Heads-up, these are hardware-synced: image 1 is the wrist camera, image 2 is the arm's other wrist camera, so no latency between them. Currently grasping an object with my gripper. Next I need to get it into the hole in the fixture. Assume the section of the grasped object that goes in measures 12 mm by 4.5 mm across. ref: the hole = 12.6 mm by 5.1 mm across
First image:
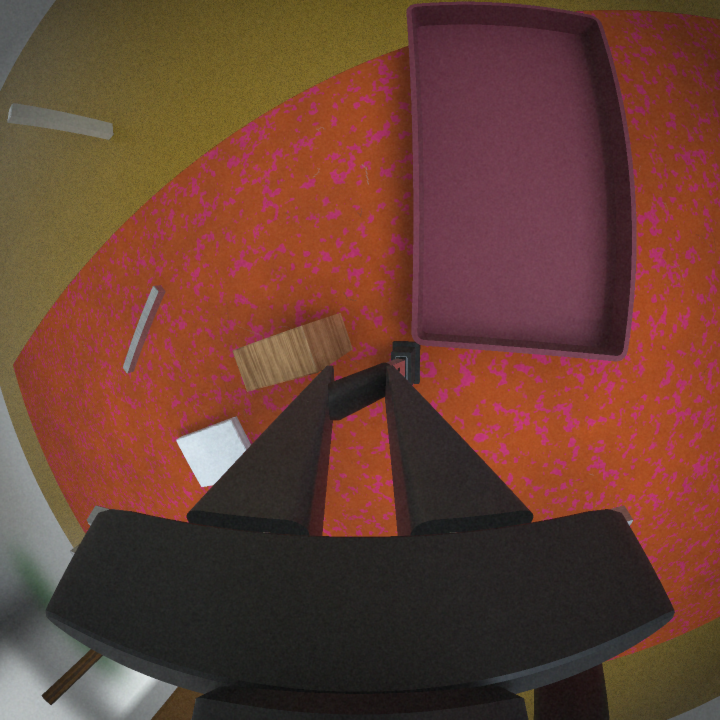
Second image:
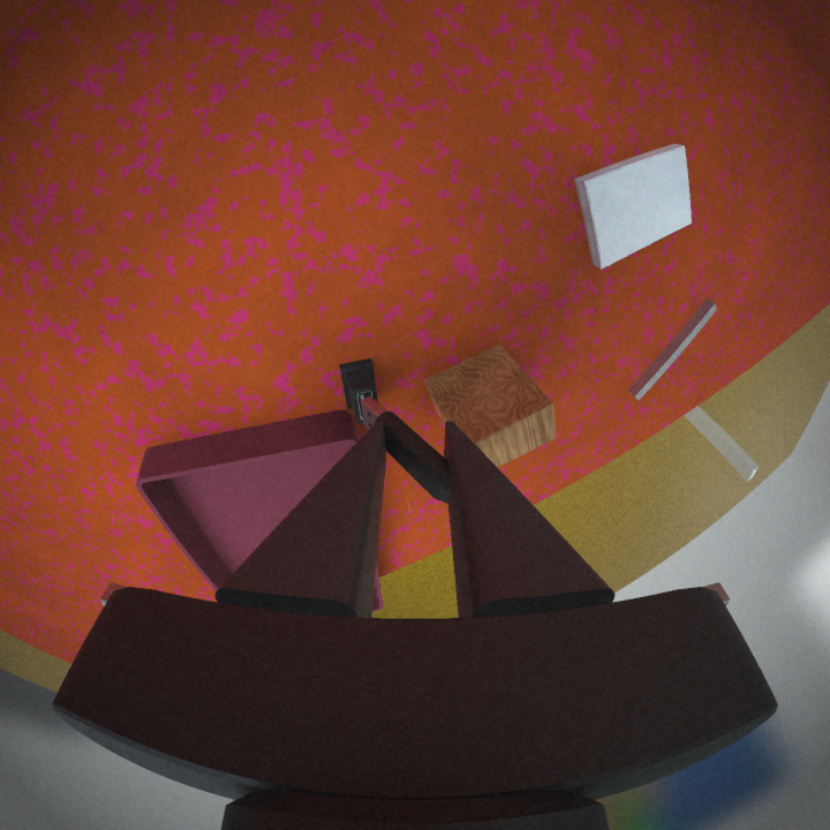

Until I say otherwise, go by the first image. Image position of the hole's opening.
[401, 370]
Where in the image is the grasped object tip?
[400, 371]
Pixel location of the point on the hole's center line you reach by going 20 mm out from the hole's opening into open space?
[392, 383]
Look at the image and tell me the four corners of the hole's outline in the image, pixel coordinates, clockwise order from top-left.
[395, 356], [406, 357], [406, 383], [395, 383]
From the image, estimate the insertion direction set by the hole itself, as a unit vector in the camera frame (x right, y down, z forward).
[0.29, -0.24, 0.93]
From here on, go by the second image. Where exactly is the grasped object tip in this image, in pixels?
[366, 410]
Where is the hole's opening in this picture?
[366, 405]
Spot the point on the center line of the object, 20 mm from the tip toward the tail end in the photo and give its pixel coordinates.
[397, 438]
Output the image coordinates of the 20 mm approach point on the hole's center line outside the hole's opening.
[377, 439]
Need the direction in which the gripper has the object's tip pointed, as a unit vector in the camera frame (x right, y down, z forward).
[-0.60, -0.51, 0.61]
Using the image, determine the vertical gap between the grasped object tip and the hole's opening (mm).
2.7
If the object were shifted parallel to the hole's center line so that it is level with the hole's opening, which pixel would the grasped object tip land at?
[365, 405]
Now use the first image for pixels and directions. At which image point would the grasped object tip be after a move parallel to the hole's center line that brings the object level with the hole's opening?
[401, 370]
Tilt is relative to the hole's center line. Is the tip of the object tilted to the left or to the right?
The tip is tilted to the right.
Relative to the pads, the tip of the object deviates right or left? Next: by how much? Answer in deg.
37° right
